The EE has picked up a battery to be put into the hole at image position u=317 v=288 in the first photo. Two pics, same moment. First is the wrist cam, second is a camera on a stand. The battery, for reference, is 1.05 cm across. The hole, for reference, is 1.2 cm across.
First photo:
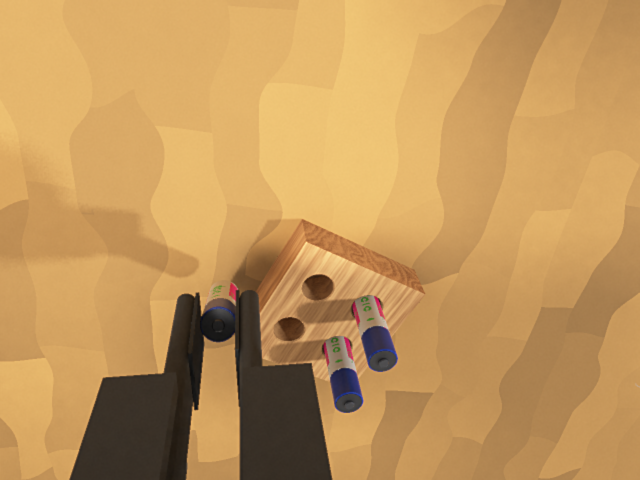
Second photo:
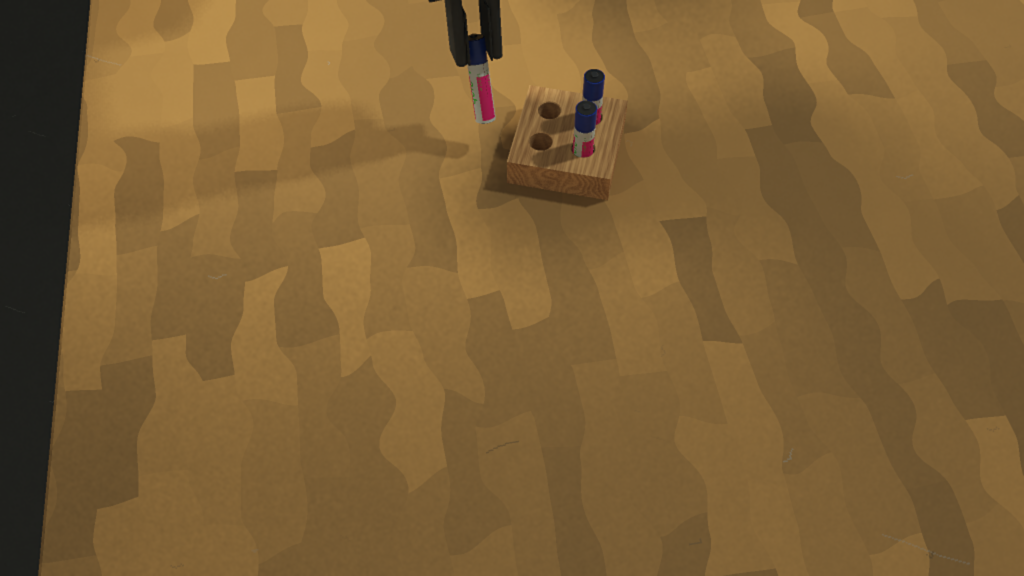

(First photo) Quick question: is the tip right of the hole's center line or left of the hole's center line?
Left
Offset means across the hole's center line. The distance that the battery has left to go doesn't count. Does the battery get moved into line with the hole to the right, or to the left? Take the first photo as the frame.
right
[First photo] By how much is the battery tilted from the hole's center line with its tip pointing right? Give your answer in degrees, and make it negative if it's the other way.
-1.6
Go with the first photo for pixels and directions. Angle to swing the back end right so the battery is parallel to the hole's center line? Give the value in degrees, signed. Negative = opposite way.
-1.6
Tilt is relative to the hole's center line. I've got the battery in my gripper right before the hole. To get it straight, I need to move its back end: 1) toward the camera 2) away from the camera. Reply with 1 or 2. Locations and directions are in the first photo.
2
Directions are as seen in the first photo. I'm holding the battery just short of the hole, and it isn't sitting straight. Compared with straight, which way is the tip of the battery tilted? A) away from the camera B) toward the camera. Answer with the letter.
A
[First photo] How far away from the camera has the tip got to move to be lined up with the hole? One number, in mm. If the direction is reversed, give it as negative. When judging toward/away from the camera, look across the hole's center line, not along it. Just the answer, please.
2.7
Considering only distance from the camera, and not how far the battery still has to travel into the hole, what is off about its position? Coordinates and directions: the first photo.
It is too close to the camera
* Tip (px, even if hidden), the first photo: (223, 294)
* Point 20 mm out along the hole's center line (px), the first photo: (324, 322)
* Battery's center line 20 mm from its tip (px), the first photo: (221, 306)
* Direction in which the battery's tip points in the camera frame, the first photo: [-0.12, -0.12, 0.99]
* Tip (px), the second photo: (485, 120)
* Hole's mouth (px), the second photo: (549, 110)
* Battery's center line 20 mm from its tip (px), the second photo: (480, 83)
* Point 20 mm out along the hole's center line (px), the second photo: (550, 82)
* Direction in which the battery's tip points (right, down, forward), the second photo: [0.13, 0.84, 0.54]
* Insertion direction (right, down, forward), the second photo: [0.01, 0.54, 0.84]
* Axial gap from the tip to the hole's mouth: 2.2 mm
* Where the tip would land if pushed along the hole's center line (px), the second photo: (485, 122)
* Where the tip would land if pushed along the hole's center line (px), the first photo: (224, 290)
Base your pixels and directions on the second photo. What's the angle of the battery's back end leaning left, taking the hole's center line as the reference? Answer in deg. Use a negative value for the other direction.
6.7
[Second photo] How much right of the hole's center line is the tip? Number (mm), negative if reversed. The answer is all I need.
-33.0
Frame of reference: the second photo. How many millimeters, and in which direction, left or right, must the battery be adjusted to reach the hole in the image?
33.0 mm, right
